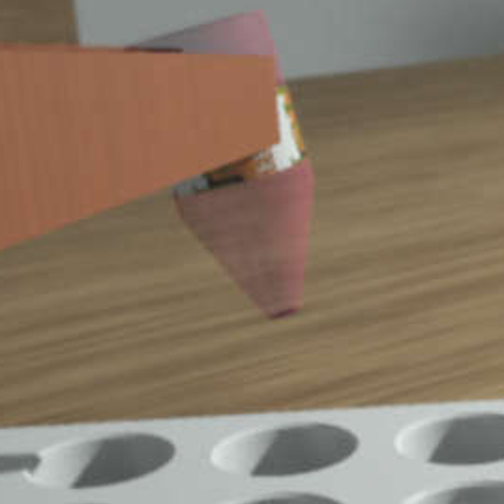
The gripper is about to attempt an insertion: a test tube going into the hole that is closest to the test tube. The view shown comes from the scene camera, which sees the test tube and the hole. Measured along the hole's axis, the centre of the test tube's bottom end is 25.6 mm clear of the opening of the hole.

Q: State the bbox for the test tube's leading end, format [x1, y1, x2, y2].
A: [267, 307, 299, 319]
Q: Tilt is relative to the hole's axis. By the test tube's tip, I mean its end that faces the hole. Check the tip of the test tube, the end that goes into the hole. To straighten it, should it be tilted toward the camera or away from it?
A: Away from it
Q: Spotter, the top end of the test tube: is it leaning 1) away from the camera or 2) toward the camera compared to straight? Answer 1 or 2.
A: 1
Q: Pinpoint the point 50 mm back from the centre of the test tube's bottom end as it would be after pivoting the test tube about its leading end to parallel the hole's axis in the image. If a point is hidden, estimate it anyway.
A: (260, 56)
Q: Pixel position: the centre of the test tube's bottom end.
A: (283, 313)
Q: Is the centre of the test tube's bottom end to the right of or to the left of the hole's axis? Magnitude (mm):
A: Right, 2.1 mm
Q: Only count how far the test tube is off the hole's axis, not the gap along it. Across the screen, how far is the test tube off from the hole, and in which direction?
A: 2.1 mm to the right
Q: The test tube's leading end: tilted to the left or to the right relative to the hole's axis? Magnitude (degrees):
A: Right, 12.1°
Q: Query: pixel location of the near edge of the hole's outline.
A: (287, 474)
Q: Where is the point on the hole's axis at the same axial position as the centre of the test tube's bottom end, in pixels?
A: (273, 325)
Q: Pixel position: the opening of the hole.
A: (285, 448)
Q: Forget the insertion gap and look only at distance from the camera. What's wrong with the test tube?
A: Too far from the camera.
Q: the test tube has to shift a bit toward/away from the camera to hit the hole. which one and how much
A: toward, 7.5 mm
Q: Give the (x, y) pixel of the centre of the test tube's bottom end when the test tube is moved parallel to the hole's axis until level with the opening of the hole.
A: (294, 433)
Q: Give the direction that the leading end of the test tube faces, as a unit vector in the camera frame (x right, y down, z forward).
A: [0.26, 0.92, 0.28]
